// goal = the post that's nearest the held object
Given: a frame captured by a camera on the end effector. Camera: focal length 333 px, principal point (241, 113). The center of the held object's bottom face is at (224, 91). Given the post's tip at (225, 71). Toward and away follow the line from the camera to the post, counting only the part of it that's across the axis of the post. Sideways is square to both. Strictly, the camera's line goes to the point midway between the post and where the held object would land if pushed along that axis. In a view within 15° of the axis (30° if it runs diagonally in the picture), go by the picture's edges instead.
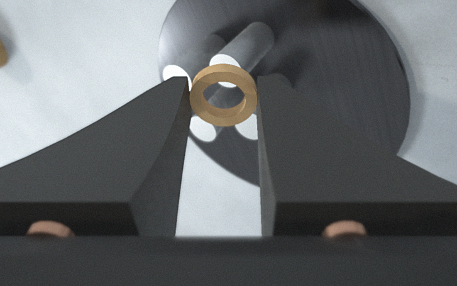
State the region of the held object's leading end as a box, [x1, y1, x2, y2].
[191, 63, 256, 117]
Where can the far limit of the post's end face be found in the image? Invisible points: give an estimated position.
(216, 81)
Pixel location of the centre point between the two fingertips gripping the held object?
(223, 94)
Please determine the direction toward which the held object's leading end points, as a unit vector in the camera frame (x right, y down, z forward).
[0.00, -0.62, 0.79]
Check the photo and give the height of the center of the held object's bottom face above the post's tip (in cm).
1.0 cm
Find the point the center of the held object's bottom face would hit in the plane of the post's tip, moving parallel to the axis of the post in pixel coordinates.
(239, 75)
